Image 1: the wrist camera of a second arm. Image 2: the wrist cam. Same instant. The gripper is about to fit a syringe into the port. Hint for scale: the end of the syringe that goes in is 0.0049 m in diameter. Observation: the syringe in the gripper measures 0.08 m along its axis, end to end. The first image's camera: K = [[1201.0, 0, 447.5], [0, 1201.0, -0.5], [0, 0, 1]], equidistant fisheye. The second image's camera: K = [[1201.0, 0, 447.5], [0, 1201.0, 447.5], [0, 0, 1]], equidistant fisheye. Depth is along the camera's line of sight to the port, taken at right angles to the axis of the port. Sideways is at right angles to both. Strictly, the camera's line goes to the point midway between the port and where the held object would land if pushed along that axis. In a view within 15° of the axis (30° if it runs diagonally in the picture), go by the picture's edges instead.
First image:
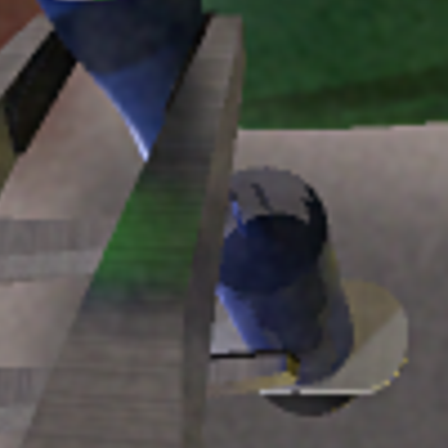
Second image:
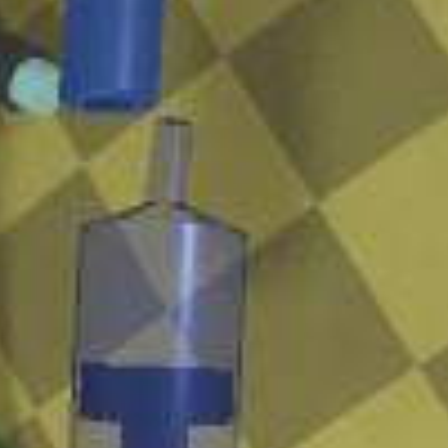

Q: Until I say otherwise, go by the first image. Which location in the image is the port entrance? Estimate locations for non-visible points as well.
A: (187, 156)
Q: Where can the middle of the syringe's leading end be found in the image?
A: (245, 193)
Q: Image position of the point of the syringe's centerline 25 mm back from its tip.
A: (271, 260)
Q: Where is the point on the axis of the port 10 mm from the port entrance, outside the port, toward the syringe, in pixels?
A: (201, 189)
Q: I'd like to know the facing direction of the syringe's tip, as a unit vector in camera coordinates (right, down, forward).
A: [0.00, -0.54, -0.84]
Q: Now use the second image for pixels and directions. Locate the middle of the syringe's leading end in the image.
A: (172, 121)
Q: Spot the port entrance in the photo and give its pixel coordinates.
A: (108, 104)
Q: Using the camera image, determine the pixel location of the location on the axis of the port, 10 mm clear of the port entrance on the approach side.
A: (104, 198)
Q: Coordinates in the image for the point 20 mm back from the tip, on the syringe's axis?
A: (160, 300)
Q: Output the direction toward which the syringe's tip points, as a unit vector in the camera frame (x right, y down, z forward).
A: [0.05, -1.00, -0.06]
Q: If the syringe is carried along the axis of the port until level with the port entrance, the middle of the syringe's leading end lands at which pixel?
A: (172, 119)
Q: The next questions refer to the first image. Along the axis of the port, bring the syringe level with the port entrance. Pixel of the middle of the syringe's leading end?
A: (245, 192)
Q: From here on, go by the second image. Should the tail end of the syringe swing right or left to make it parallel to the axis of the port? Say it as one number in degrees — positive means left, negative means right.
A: -2
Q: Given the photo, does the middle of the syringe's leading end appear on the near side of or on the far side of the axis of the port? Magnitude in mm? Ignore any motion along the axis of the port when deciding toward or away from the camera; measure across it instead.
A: 6.5 mm to the far side
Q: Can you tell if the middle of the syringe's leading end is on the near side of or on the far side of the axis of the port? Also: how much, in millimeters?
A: 6.5 mm to the far side
